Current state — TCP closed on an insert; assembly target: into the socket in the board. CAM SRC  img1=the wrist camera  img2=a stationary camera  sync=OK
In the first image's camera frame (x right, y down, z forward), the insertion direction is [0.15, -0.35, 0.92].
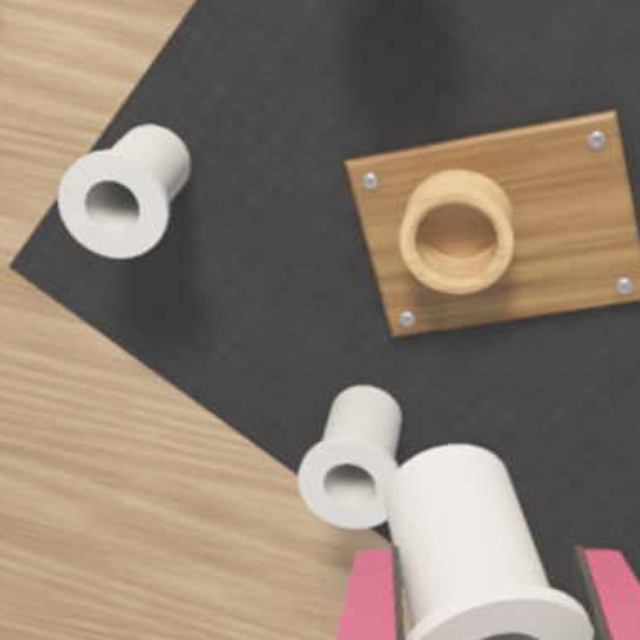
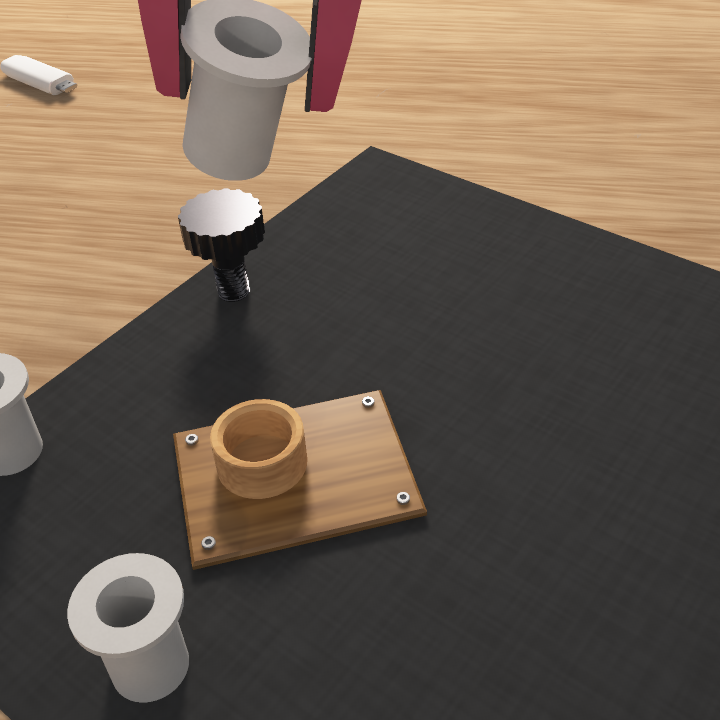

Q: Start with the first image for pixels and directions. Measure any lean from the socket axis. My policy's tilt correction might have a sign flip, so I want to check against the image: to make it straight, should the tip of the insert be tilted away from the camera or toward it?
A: The tip should be tilted away from the camera.
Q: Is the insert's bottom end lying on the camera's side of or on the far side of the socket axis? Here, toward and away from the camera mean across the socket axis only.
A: Camera's side
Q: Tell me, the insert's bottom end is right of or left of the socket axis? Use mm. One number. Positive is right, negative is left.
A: 3.8
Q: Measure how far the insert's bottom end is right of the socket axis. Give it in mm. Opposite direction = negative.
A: 3.8
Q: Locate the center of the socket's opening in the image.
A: (455, 244)
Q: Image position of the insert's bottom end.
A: (446, 492)
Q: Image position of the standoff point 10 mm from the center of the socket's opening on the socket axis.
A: (453, 262)
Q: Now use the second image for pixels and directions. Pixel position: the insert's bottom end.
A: (226, 150)
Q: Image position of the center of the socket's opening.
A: (256, 432)
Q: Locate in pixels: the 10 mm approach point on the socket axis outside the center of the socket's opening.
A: (252, 408)
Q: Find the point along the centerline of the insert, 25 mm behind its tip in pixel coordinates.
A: (244, 56)
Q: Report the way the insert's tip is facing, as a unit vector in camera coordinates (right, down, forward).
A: [-0.25, 0.60, 0.76]
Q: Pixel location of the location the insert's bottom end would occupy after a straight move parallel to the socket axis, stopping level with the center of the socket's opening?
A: (270, 426)
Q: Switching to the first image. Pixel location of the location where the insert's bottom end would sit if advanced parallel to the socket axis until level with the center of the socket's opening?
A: (472, 238)
